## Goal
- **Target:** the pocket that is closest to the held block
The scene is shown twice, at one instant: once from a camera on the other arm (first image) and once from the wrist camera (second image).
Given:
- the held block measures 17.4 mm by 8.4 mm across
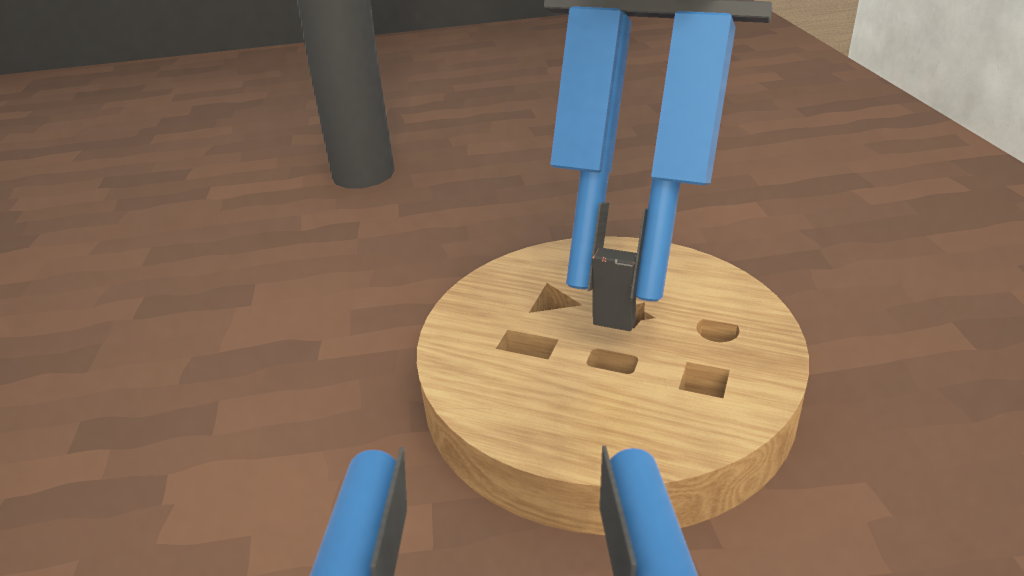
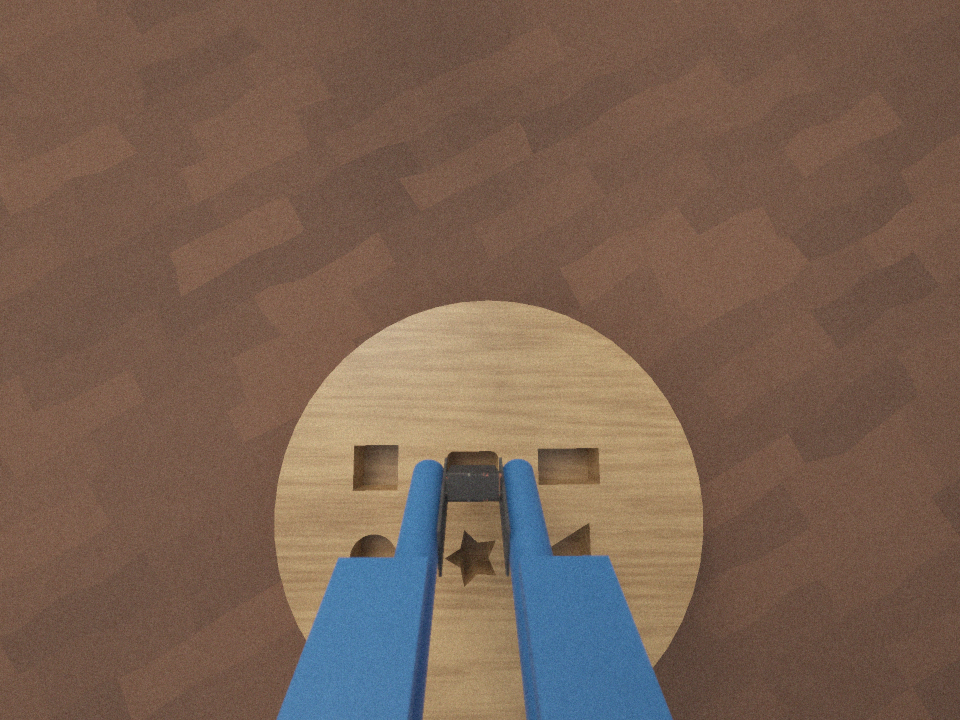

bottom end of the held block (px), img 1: [614, 323]
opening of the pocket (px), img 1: [612, 361]
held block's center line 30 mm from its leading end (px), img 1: [615, 266]
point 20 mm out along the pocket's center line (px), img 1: [612, 326]
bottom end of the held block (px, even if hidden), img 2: [472, 476]
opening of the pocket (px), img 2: [472, 467]
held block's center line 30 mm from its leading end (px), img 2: [473, 485]
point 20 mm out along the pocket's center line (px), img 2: [472, 471]
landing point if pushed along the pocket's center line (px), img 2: [472, 471]
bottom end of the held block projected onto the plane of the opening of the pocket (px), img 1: [613, 358]

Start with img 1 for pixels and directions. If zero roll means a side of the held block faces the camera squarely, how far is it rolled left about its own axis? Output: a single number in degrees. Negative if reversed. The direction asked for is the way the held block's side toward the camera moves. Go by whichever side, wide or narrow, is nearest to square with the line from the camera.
14

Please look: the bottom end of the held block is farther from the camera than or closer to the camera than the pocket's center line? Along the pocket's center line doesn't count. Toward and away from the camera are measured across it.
farther

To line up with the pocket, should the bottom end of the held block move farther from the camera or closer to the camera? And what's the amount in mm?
closer, 1.6 mm

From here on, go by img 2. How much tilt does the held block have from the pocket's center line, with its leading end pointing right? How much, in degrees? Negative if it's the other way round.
0

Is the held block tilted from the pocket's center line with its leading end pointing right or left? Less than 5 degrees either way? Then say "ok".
ok
